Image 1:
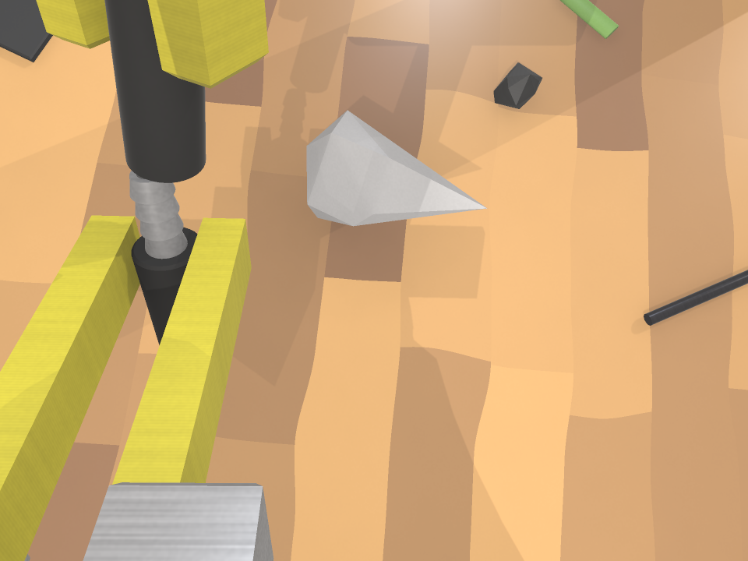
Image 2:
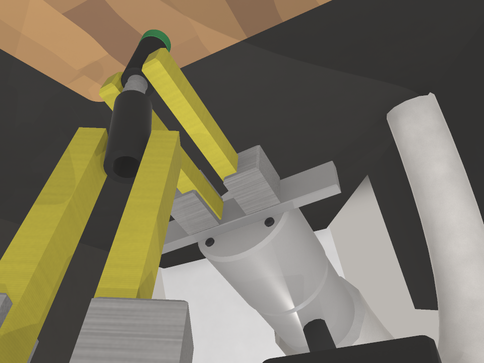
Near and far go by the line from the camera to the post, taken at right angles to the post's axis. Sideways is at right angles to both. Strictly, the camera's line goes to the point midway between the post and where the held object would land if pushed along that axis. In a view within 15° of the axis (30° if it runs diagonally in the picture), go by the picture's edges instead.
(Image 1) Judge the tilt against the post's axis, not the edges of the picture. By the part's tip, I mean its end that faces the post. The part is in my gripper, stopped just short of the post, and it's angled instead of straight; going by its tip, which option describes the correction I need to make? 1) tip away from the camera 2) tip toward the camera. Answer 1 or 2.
2

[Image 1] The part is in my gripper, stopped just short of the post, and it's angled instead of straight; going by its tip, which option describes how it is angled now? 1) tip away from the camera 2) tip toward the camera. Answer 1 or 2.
1

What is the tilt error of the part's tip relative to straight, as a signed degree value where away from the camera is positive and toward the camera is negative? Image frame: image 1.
+8°

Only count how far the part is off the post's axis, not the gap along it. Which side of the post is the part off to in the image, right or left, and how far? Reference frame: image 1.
Right, 4 mm

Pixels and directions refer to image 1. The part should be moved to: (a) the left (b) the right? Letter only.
a

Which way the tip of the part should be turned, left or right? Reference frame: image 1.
It should be turned to the right.
